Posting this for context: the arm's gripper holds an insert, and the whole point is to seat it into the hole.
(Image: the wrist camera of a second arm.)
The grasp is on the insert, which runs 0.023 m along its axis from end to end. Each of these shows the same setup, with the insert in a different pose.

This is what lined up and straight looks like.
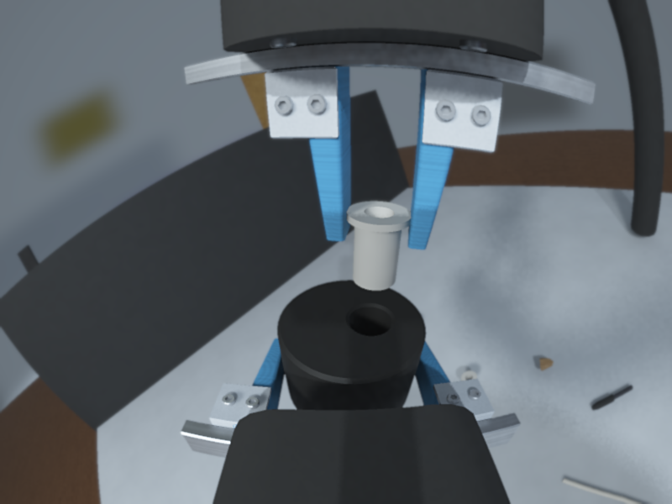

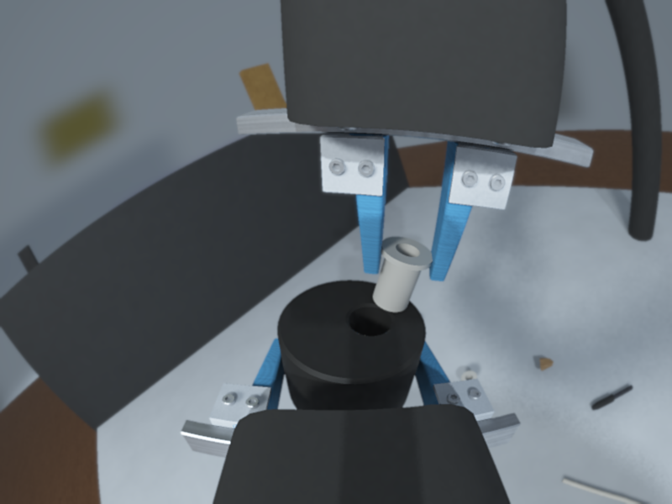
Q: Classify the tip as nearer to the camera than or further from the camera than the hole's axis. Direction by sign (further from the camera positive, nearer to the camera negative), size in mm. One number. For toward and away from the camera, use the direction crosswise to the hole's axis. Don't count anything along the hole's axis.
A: 11

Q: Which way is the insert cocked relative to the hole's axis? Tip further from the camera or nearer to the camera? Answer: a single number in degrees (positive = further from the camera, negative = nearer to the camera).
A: 0
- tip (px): [390, 299]
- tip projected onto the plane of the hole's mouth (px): [390, 302]

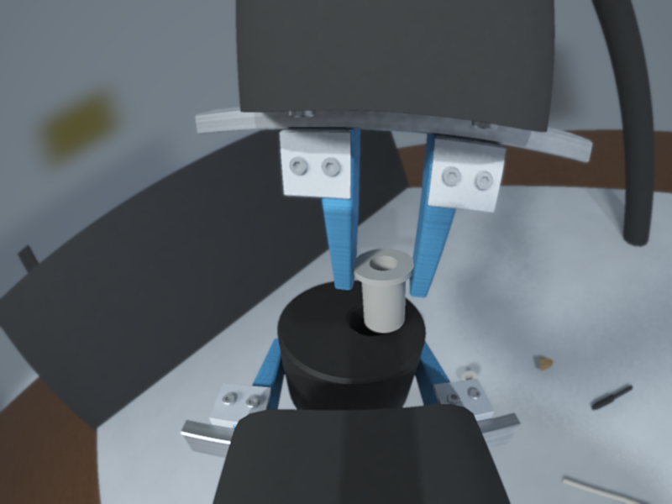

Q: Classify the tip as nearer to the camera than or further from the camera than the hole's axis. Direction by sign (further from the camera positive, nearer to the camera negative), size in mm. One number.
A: -2
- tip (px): [384, 318]
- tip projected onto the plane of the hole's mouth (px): [383, 324]
